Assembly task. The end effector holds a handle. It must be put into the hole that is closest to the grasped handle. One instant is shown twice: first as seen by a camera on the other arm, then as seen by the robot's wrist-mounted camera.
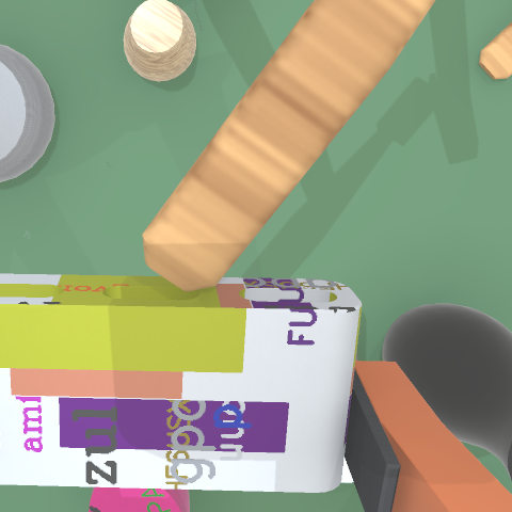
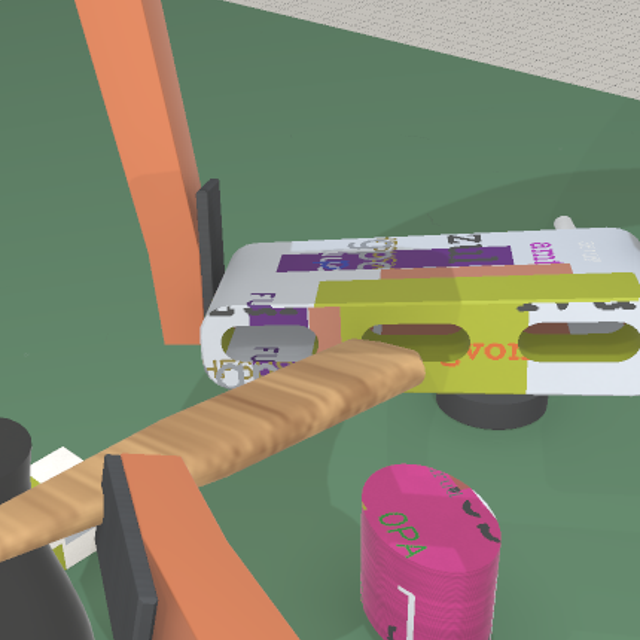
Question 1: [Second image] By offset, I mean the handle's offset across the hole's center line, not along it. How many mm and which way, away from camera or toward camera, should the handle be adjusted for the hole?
1.3 mm toward the camera.
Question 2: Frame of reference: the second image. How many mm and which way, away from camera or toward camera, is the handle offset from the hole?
1.3 mm away from the camera.
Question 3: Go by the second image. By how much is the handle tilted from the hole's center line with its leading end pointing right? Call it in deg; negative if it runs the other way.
34
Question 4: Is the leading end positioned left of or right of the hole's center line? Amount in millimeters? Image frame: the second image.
2.9 mm left
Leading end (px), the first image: (167,275)
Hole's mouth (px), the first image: (150,292)
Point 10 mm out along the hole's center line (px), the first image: (151,240)
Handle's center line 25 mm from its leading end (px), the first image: (249,167)
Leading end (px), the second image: (396,355)
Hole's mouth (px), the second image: (414,343)
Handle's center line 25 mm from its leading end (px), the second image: (303,397)
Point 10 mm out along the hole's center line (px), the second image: (413,366)
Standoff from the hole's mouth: 3.0 mm
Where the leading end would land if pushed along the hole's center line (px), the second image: (396,348)
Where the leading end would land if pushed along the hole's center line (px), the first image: (166,290)
